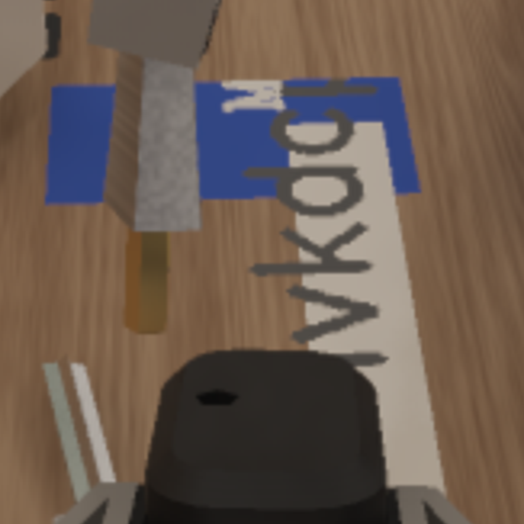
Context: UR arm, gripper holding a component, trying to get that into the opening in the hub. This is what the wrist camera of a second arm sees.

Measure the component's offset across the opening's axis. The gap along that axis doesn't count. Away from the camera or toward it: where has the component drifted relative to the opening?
Toward it
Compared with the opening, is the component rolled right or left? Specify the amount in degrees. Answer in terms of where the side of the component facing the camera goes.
Hard to tell from this view: somewhere between 2° left and 32° right. A closer look or another angle would help.
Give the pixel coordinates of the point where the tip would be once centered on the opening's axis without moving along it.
(216, 303)
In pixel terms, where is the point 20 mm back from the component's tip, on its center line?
(154, 100)
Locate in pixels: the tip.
(147, 328)
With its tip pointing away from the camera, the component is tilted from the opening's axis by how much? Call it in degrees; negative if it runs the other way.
-2
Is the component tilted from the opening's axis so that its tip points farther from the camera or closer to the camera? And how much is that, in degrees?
Closer, 2°
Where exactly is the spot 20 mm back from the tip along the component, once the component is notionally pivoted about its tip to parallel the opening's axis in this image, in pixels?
(143, 101)
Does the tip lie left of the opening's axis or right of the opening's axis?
Left
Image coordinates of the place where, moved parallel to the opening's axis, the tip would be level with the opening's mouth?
(149, 426)
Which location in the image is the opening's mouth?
(216, 398)
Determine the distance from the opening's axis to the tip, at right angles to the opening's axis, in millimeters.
9 mm
